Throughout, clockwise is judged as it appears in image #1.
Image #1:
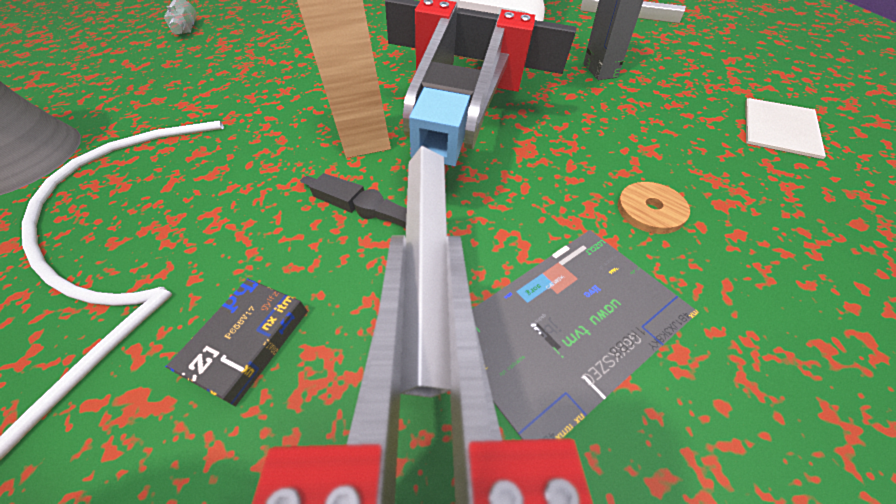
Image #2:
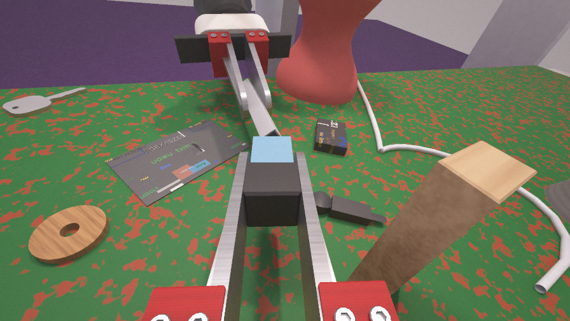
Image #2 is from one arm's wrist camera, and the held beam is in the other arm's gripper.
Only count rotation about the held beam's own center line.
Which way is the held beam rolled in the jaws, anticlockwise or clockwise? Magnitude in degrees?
Clockwise, 31.8 degrees
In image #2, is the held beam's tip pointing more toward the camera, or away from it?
Toward
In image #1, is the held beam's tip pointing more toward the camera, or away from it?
Away
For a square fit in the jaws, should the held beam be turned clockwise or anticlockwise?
Anticlockwise
